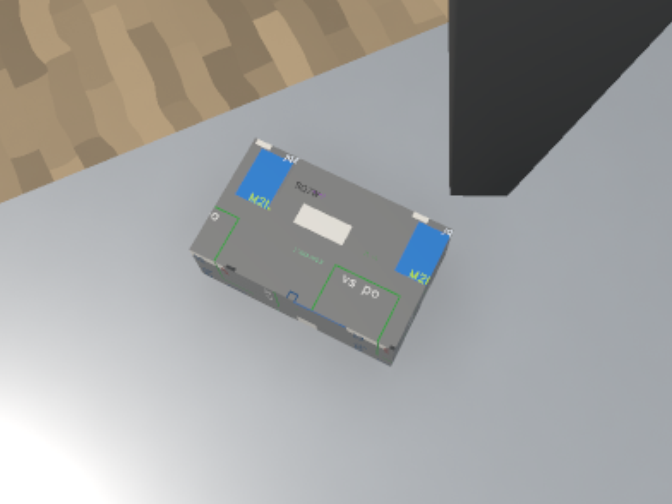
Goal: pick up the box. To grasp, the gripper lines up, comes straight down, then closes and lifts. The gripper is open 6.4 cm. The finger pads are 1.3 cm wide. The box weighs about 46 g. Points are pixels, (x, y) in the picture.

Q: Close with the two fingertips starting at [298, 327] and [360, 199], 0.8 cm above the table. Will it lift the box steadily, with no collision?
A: Yes
